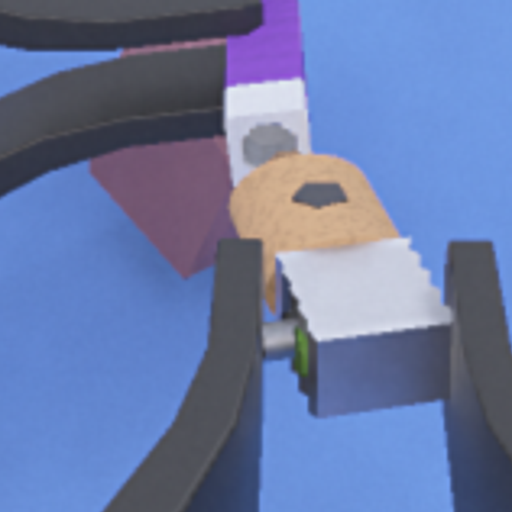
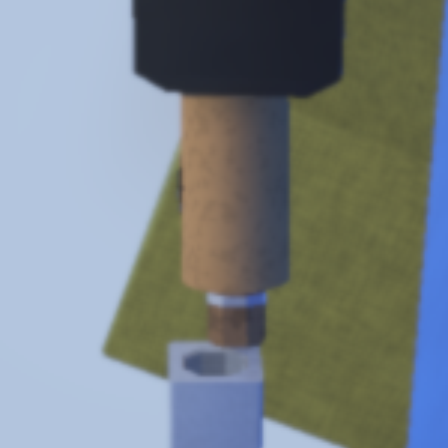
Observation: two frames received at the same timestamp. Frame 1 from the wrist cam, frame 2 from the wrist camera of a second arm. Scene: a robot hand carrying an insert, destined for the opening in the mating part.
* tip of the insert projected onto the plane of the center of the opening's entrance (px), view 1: (285, 165)
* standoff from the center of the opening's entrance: 1.3 mm
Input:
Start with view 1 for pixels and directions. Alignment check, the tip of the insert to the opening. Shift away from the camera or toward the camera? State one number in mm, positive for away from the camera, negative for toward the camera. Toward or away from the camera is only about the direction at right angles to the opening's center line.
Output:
-2.0
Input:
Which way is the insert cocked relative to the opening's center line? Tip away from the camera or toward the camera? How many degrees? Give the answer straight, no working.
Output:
2 degrees away
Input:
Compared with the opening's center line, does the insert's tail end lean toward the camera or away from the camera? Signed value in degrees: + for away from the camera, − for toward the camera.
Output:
-2
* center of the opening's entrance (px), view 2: (214, 361)
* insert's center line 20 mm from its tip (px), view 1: (332, 264)
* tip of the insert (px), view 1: (286, 171)
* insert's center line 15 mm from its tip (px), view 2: (235, 185)
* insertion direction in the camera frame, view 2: [0.00, 0.96, 0.29]
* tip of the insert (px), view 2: (237, 342)
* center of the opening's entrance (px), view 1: (269, 149)
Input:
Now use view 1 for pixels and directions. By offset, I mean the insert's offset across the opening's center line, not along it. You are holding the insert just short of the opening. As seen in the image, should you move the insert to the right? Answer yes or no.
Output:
No
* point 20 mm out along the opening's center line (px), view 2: (216, 159)
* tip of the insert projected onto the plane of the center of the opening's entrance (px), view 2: (237, 354)
